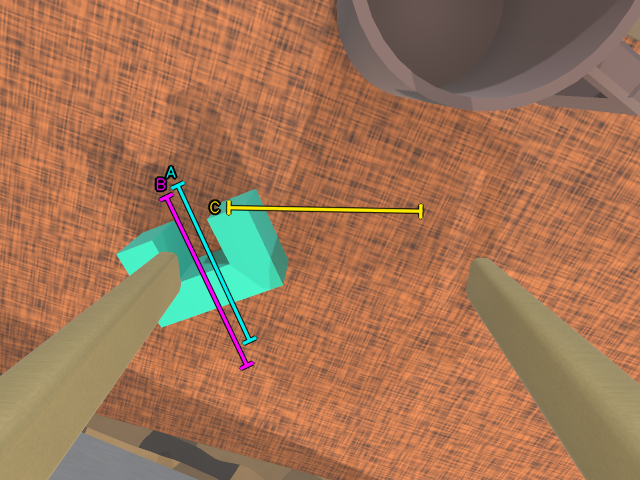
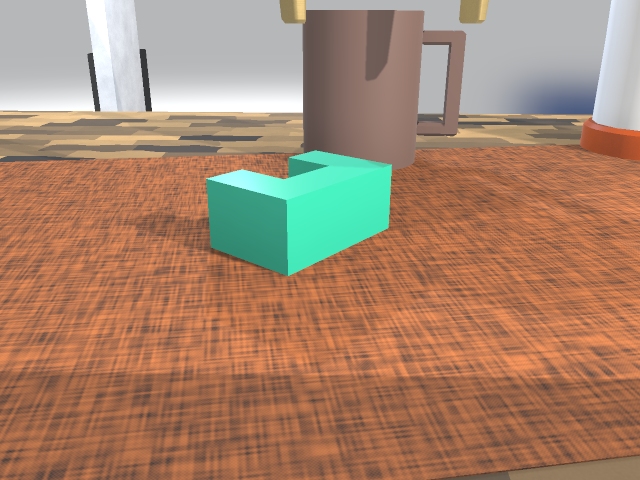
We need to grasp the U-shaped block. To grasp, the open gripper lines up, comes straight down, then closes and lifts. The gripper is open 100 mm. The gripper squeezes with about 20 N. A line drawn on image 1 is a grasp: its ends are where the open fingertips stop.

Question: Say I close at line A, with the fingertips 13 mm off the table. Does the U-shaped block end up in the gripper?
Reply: Yes
